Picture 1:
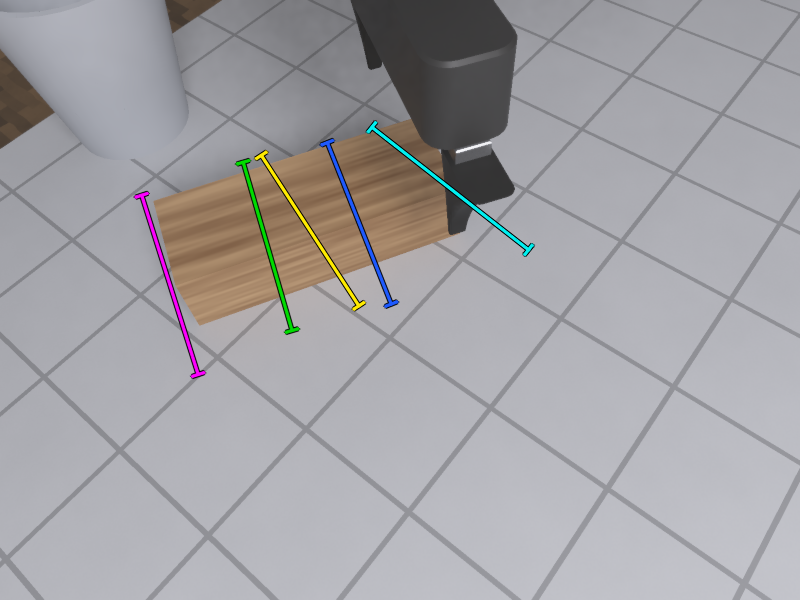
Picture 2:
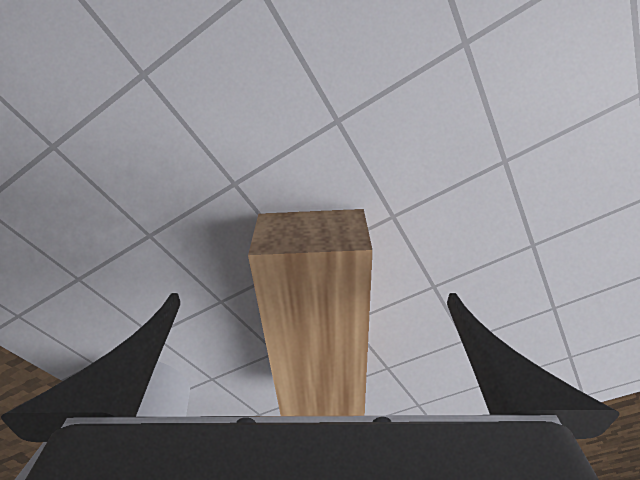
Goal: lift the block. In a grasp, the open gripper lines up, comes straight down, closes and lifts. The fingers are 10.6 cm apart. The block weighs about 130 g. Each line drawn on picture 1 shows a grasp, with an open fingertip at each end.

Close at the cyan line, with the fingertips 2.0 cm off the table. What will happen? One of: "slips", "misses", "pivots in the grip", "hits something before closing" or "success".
slips
